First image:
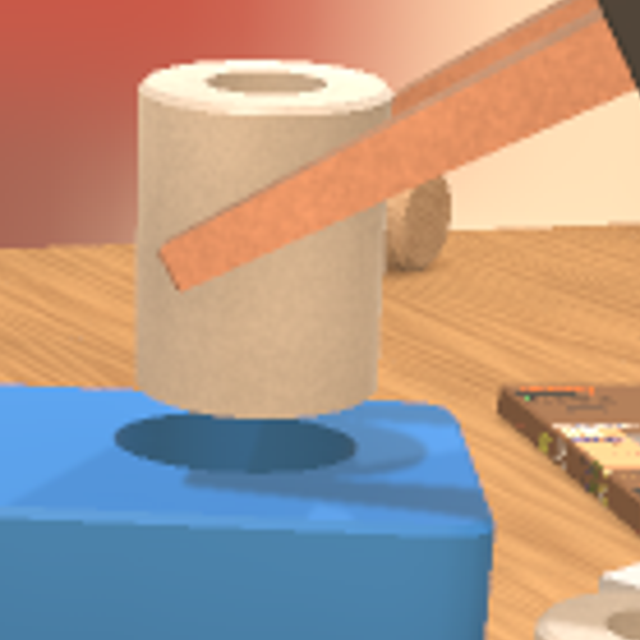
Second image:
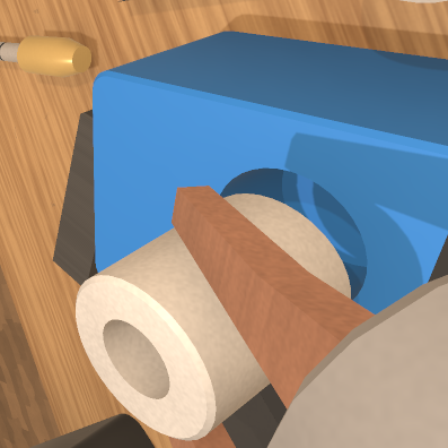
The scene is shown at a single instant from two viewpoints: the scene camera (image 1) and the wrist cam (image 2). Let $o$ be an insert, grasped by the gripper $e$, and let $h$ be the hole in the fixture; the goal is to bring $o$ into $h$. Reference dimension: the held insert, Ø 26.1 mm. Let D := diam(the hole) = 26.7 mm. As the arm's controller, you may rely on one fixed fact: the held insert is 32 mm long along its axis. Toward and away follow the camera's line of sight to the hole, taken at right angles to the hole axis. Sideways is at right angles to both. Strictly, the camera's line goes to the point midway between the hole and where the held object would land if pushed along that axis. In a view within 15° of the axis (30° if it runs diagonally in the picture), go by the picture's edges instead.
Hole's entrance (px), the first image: (235, 441)
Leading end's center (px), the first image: (256, 380)
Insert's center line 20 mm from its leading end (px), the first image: (262, 196)
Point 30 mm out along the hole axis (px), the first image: (249, 163)
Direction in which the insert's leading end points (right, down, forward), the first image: [-0.01, 0.91, 0.40]
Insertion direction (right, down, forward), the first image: [-0.04, 0.94, 0.33]
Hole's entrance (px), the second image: (283, 241)
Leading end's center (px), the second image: (269, 265)
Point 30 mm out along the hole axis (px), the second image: (167, 310)
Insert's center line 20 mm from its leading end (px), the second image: (188, 321)
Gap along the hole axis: 7.0 mm
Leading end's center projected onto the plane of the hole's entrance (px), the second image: (293, 250)
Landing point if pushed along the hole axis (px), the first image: (252, 444)

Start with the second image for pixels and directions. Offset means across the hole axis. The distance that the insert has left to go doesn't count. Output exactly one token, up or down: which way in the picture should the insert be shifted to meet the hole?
up

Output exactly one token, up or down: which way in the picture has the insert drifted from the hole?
down

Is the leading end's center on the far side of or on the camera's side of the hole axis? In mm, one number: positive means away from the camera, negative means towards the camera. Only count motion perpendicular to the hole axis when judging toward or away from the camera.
-0.4

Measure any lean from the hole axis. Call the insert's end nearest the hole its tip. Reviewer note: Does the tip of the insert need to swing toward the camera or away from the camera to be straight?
The tip needs to swing 4° away from the camera.

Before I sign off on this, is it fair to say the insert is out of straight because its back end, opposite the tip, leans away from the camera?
Yes

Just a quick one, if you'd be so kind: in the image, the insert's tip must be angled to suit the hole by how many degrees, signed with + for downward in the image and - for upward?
+2°

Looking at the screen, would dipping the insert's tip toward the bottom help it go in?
Yes

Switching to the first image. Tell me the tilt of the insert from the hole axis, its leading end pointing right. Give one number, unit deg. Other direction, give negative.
1

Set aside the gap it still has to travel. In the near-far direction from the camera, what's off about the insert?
It's too near the camera.

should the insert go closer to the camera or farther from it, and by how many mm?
farther from the camera, 1.0 mm
